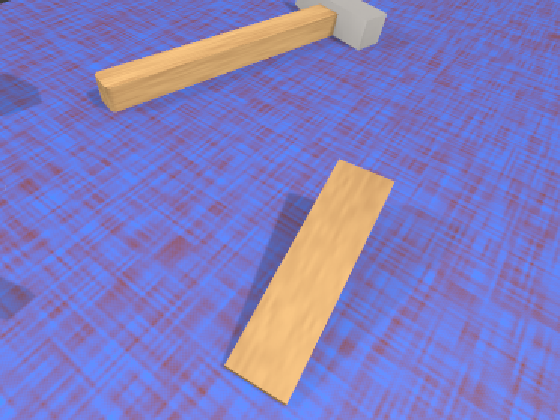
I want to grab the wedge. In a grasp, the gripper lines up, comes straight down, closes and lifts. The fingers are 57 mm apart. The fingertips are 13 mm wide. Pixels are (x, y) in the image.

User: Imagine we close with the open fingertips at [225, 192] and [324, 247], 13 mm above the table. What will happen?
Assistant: A finger hits the wedge on the way in.
